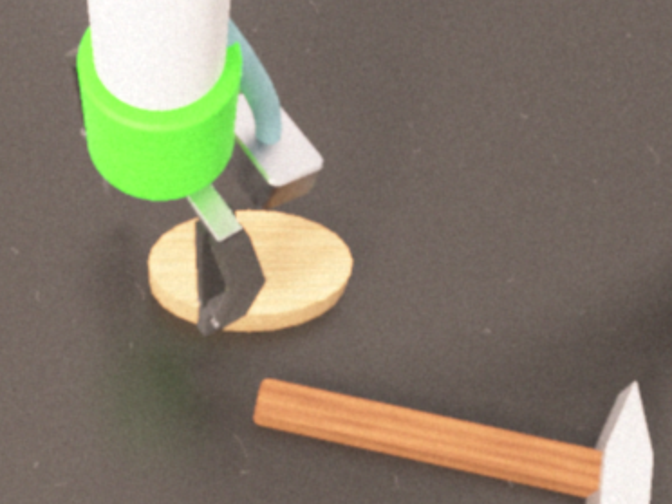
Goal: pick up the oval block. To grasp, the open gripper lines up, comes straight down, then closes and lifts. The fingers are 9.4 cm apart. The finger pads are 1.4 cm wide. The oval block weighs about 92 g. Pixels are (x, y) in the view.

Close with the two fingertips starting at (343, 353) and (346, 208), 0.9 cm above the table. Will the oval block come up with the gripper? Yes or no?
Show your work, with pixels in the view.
Way in: clear.
The fingers overlap it by 1.7 cm from their tips.
They meet a corner or a slope.
That's too steep for friction to hold.
Answer: No
